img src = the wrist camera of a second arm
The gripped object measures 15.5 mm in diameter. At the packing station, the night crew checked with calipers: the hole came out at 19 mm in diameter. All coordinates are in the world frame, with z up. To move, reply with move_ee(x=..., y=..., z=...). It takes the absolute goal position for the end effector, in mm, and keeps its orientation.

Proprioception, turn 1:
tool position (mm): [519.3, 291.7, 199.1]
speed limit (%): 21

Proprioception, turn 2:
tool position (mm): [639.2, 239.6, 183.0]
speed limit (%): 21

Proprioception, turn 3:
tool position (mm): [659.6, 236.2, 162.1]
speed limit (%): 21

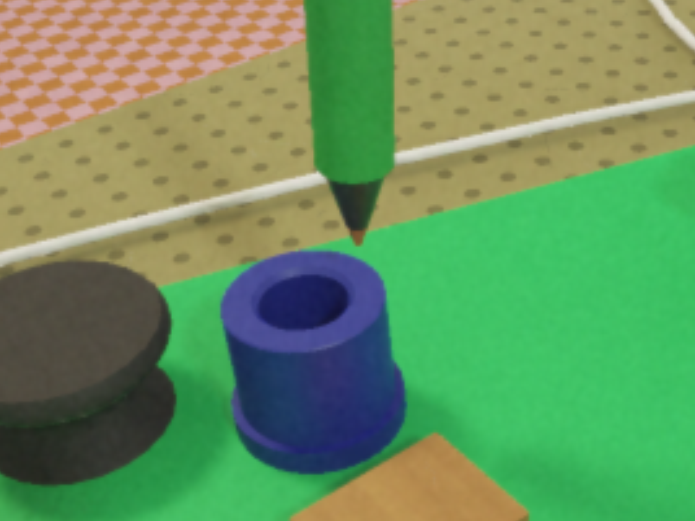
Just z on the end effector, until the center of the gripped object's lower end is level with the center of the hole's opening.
move_ee(x=659.6, y=236.2, z=150.2)
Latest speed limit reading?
21%
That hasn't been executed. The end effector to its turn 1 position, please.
move_ee(x=519.3, y=291.7, z=199.1)
